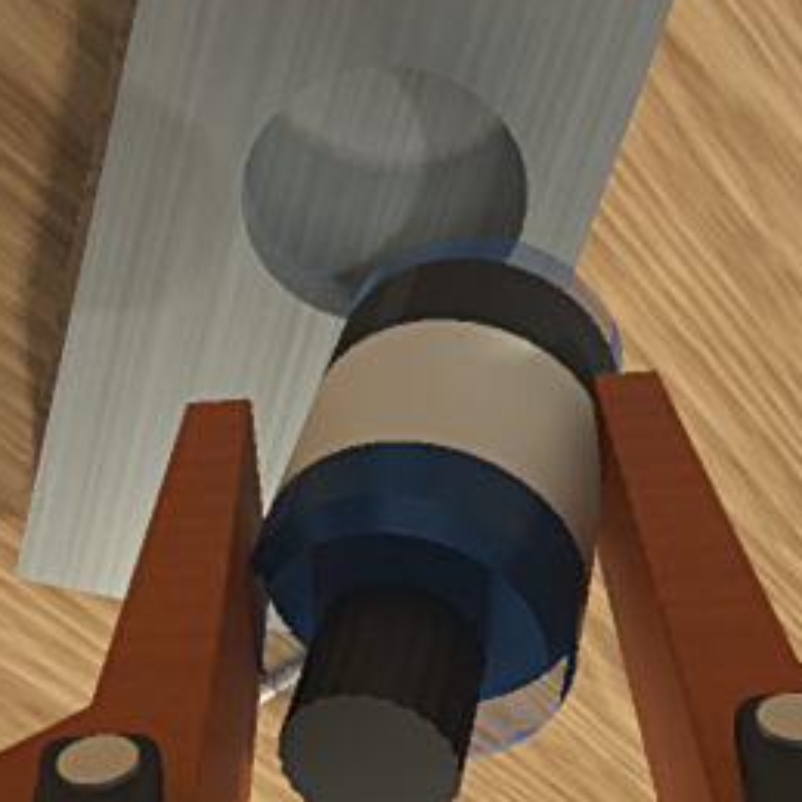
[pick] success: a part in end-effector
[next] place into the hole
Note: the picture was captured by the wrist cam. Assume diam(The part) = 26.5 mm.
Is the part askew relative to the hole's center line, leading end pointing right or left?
right
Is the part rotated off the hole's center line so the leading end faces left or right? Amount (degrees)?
right, 12°
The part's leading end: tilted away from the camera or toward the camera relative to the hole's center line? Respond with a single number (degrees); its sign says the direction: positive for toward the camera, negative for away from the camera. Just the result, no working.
0
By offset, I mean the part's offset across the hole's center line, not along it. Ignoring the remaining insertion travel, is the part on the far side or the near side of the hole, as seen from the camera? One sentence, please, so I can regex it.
It is on the far side.
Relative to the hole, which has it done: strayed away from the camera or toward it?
away
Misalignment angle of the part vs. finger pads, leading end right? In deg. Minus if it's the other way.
12
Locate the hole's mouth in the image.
[384, 199]
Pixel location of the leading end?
[485, 345]
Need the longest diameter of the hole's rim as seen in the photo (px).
287 px
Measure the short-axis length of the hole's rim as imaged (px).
256 px
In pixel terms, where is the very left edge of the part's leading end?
[371, 342]
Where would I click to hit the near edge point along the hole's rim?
[370, 66]
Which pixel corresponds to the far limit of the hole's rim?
[397, 323]
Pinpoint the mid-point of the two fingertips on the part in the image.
[427, 482]
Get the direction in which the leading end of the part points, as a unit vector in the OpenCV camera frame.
[0.21, -0.51, 0.83]
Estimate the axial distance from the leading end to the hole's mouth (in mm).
26.3 mm
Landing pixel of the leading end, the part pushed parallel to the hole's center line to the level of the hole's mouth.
[468, 219]
